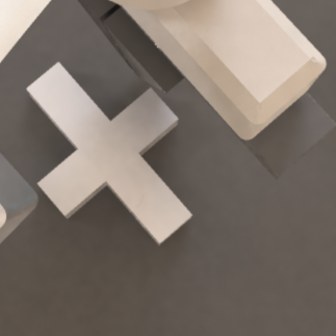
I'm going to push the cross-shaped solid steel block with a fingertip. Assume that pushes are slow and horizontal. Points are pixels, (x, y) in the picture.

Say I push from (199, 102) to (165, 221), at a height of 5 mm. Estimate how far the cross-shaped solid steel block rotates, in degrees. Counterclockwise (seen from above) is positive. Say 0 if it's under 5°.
-34
